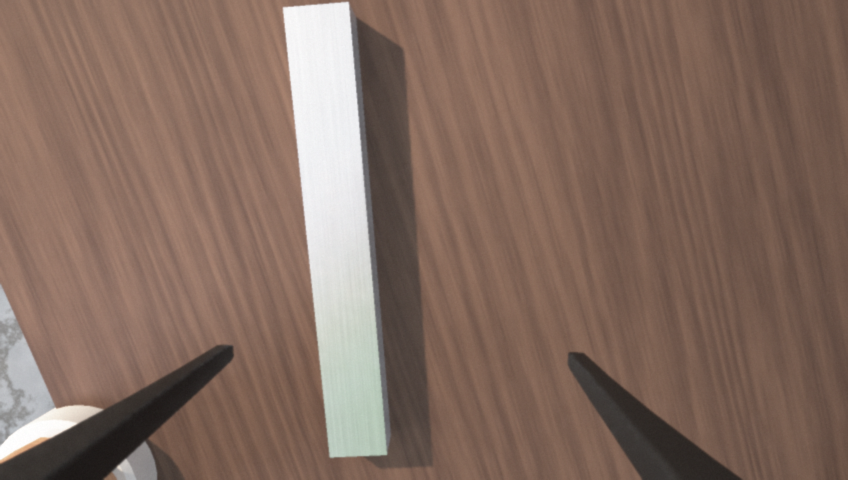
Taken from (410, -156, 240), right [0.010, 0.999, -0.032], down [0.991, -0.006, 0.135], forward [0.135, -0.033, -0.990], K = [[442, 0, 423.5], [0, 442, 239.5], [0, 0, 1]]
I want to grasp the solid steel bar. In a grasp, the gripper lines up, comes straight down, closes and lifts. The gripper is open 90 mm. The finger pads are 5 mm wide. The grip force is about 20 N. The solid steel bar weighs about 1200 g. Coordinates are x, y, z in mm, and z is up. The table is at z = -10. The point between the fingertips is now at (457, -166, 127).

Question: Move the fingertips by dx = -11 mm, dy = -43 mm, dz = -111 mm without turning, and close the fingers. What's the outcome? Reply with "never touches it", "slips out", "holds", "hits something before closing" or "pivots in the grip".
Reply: never touches it

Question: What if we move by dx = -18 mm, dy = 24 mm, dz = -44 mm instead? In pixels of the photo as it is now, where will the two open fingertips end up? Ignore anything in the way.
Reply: (349, 257) and (599, 261)

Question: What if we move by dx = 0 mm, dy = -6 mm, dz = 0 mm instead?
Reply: (209, 351) and (543, 359)

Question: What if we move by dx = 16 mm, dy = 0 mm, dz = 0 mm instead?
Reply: (237, 407) and (565, 416)

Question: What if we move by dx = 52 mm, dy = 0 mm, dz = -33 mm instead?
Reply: (285, 454) and (536, 461)
